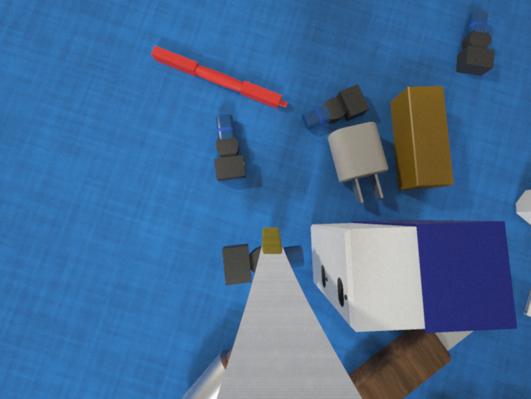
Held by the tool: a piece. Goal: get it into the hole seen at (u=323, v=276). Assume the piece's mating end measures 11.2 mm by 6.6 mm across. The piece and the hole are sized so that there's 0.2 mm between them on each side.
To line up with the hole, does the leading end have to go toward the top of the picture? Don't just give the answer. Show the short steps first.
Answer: Leading end at x=302, y=255, hole at x=323, y=276
Gap along the axis ≈ 10.6 mm
Pushed straight in, it lands at x=321, y=254
Its miss has a component of 21.4 px toward the top of the picture
Scale that way ≈ 1.98 px/mm
Offset = 21.4 / 1.98 = 10.8 mm
Answer: No

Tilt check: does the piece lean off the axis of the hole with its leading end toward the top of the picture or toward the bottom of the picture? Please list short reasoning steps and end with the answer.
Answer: Leading end at x=302, y=255
30 mm back along its center line: x=245, y=262
If it were straight, that would be at x=245, y=257
The difference has a component of 4.9 px toward the bottom of the picture
At about 1.97 px/mm, that's 4.9 / 1.97 = 2.5 mm
Its back end leans asin(2.5 / 30) = 5° that way, so its leading end points toward the top of the picture
Answer: Up

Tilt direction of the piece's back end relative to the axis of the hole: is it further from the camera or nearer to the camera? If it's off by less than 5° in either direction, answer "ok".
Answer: ok

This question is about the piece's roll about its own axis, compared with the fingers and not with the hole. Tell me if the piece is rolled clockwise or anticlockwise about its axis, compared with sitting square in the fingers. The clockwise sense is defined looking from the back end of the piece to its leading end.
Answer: Anticlockwise
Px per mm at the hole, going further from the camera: 0.5
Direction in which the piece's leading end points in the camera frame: [0.99, -0.10, 0.09]
